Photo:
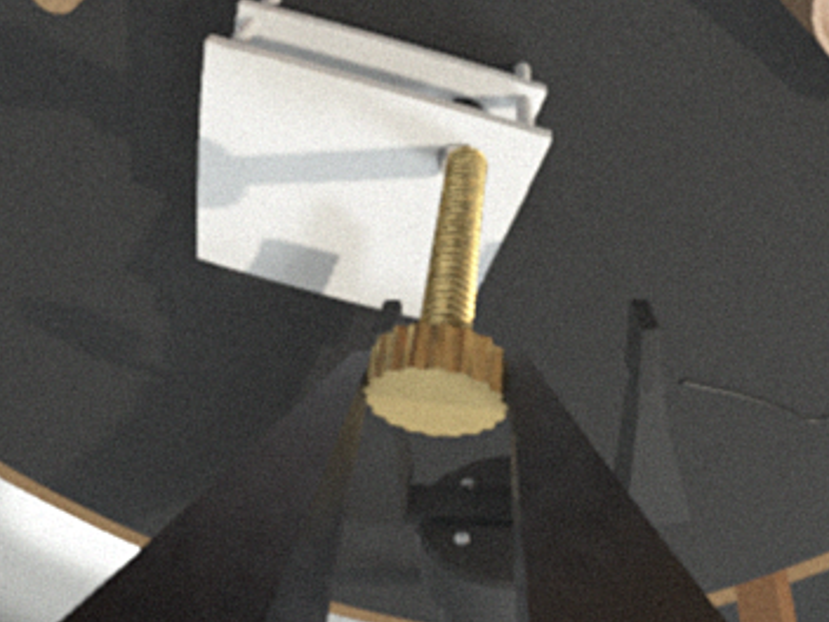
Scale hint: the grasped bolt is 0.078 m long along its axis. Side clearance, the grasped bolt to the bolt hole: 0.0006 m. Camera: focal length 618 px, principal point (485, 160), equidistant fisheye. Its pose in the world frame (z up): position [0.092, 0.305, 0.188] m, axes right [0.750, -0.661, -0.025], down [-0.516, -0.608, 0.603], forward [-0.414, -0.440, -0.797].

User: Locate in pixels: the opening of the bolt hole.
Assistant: (458, 167)
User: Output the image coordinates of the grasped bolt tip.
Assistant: (467, 161)
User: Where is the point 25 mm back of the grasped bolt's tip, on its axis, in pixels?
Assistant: (458, 222)
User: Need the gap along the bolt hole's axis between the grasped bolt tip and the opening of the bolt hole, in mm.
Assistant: 0
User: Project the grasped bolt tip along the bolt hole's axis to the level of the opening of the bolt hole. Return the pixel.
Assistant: (467, 160)
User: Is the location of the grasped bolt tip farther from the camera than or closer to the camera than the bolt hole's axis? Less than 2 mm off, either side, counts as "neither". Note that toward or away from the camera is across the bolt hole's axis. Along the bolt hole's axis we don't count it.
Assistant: closer
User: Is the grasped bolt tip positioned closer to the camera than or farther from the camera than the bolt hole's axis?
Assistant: closer
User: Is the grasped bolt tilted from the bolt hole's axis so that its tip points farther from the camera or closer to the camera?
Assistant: closer
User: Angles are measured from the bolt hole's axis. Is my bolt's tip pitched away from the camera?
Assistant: No.
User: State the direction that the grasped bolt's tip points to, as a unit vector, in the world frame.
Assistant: [0.05, 0.00, -1.00]
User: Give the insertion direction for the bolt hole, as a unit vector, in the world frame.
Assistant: [0.00, 0.00, -1.00]
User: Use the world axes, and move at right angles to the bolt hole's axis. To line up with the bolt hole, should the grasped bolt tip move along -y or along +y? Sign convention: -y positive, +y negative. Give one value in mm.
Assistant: 0
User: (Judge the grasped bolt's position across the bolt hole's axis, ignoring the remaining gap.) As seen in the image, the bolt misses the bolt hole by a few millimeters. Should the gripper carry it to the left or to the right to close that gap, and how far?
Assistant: To the left, 2 mm
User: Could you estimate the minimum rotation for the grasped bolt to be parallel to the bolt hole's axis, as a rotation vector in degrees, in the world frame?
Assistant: [0, 3, 0]
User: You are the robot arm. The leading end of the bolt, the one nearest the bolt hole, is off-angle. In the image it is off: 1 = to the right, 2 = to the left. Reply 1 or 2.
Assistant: 1
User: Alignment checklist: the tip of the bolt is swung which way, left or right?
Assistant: right
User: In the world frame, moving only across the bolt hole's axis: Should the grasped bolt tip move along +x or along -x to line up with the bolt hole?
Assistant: -x
